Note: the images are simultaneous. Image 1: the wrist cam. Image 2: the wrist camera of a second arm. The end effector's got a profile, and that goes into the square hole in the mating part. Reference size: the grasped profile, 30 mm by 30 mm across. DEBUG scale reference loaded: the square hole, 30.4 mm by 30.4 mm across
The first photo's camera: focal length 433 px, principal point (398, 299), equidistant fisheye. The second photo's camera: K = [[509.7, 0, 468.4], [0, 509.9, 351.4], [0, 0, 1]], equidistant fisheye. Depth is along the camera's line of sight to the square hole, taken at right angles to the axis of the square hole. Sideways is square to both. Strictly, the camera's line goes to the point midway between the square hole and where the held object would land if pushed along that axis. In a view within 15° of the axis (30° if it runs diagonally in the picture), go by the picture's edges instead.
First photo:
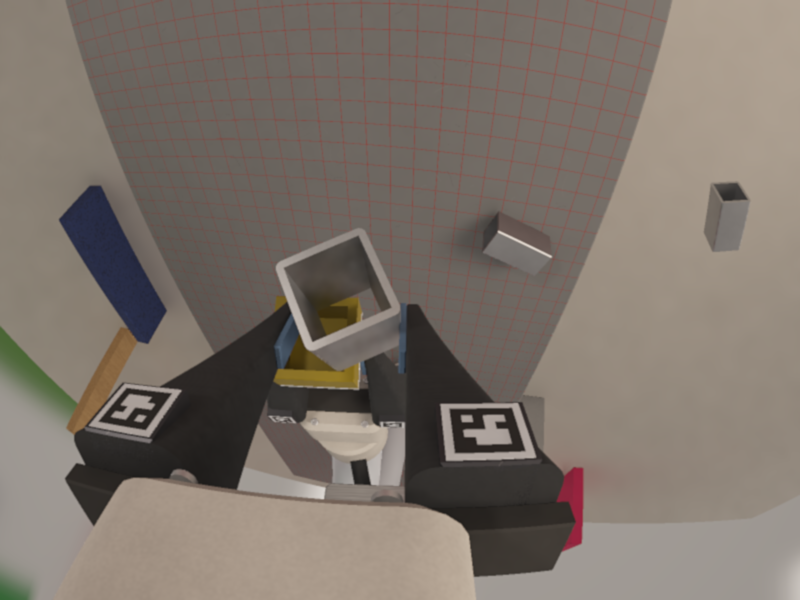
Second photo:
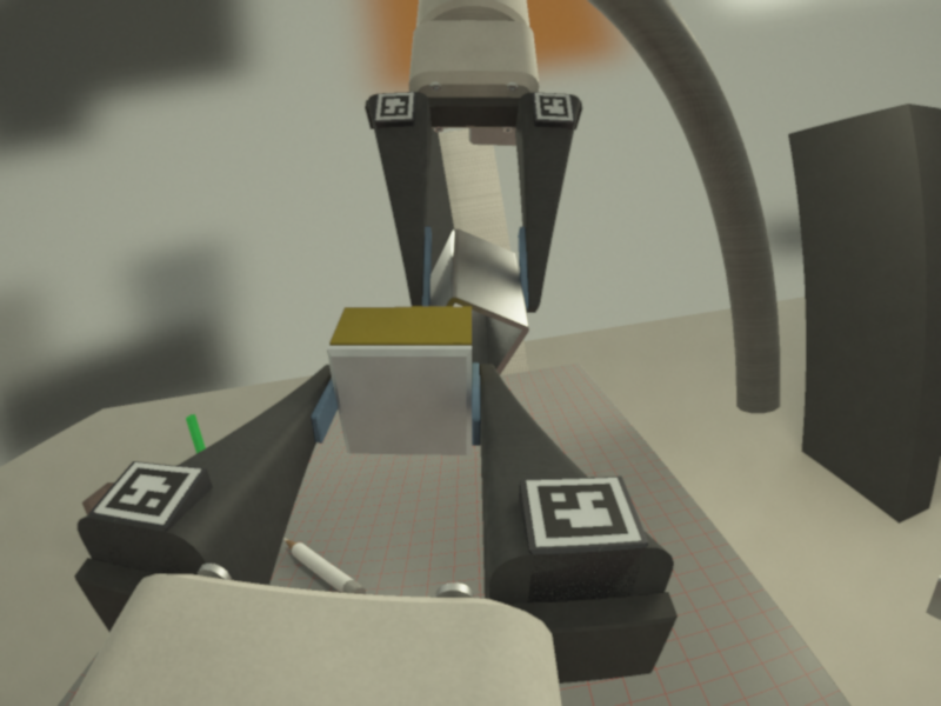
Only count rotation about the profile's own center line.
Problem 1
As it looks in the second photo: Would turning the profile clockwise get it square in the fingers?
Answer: no
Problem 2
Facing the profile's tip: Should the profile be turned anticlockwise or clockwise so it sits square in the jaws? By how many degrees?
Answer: anticlockwise, 25°
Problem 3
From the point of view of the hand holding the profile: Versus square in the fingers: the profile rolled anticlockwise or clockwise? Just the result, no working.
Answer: anticlockwise
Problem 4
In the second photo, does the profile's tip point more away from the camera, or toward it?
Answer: toward
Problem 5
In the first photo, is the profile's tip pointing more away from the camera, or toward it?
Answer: away
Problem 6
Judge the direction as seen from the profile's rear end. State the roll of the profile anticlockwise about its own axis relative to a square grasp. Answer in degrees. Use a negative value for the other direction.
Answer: +25
